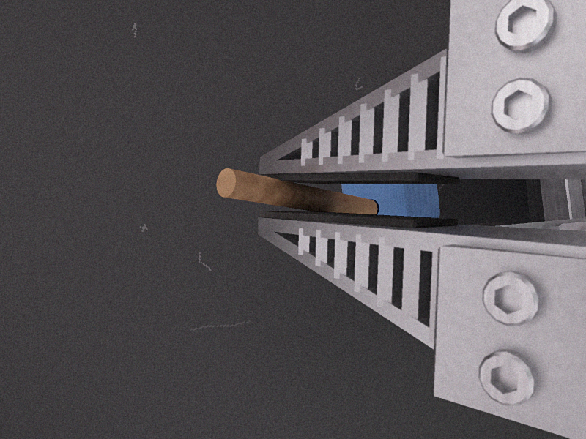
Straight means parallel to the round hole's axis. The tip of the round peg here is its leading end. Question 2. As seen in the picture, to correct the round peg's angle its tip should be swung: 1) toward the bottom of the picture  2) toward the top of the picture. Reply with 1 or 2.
2
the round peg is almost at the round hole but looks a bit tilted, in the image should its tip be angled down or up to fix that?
its tip should be angled up.
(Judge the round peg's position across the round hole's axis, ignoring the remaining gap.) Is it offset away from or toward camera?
Toward
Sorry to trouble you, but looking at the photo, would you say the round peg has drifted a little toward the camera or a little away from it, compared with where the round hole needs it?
toward
